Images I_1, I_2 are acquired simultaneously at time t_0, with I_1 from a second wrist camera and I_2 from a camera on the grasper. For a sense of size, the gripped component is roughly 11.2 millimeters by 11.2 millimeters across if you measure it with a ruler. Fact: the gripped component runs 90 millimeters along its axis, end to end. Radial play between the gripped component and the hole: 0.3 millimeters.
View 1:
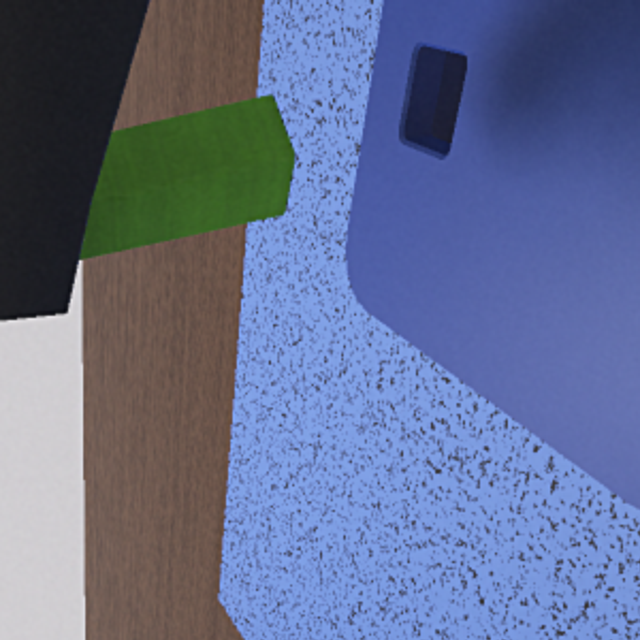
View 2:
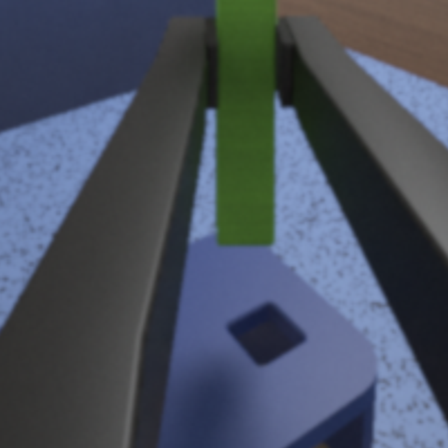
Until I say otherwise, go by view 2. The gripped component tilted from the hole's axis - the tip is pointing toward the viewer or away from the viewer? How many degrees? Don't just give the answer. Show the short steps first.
If it were straight, the gripped component would be seen about 53° from end-on
It's seen about 64° from end-on
Its tail end leans 64 - 53 = 11° away from the viewer, so its tip points toward the viewer
Answer: 11 degrees toward

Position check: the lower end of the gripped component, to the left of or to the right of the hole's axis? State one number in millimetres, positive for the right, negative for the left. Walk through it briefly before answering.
Tip at (244, 233), hole at (265, 331)
Gap along the axis ≈ 20.8 mm
Pushed straight in, it lands at (243, 321)
Its miss has a component of 21.9 px to the left
Scale that way ≈ 4.94 px/mm
Offset = 21.9 / 4.94 = 4.4 mm
Answer: -4.4

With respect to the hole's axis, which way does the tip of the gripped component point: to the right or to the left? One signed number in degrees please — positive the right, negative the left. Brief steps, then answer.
Tip at (244, 233)
30 mm back along its center line: (244, 82)
If it were straight, that would be at (244, 93)
The difference has a component of 0.1 px to the left
At about 5.2 px/mm, that's 0.1 / 5.2 = 0.0 mm
Its tail end leans asin(0.0 / 30) = 0° that way
Answer: 0

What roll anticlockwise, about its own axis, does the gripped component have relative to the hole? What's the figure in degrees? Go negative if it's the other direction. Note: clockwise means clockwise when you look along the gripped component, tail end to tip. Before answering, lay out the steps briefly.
Across its tip, its midline runs from (215, 233) to (272, 232)
Matched to the hole, that would run from (220, 240) to (266, 226)
So it's rolled about 32° clockwise
Answer: -32

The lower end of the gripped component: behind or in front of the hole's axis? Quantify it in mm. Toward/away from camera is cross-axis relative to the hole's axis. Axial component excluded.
2.3 mm behind

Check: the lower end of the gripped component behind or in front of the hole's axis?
behind
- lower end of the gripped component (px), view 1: (279, 155)
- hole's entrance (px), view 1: (430, 100)
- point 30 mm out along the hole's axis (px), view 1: (206, 121)
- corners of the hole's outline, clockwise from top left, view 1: (415, 44), (467, 56), (446, 157), (399, 138)
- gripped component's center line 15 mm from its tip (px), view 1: (163, 181)
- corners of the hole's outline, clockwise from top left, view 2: (225, 325), (270, 301), (307, 338), (260, 366)
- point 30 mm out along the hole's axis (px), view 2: (267, 199)
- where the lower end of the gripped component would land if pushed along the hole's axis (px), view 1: (432, 140)

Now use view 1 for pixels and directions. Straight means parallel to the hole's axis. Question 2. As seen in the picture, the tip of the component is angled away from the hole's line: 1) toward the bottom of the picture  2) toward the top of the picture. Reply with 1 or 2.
2

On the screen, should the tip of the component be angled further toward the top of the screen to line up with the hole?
No
